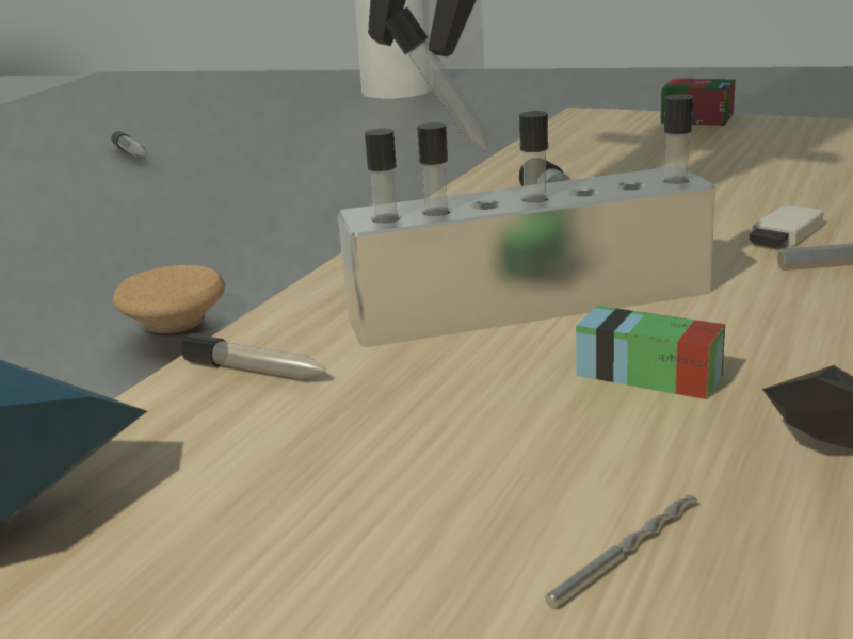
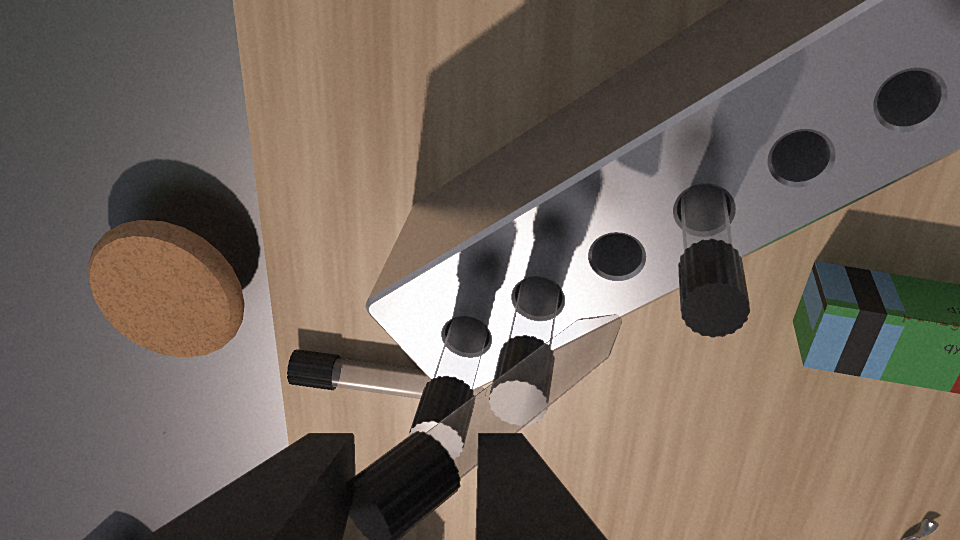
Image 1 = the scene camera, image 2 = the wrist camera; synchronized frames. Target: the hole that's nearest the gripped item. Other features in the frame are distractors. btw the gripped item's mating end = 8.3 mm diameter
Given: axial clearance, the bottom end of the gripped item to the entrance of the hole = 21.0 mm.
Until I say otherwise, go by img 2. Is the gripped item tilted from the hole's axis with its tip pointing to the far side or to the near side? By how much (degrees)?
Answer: 1 degree to the near side
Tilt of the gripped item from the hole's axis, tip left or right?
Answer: right
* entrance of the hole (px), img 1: (486, 205)
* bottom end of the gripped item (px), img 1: (486, 148)
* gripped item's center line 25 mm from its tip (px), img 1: (447, 90)
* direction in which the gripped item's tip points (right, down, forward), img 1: [0.57, 0.81, 0.13]
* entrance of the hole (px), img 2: (616, 257)
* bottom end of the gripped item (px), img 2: (617, 319)
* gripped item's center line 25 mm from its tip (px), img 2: (522, 393)
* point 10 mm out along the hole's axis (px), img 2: (615, 285)
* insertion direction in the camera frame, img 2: [0.16, -0.54, 0.83]
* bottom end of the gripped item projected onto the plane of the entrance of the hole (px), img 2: (620, 255)
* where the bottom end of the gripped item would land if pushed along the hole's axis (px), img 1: (488, 204)
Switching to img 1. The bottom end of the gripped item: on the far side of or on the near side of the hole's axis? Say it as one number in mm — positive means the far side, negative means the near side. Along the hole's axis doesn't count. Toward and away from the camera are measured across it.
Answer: 0.2
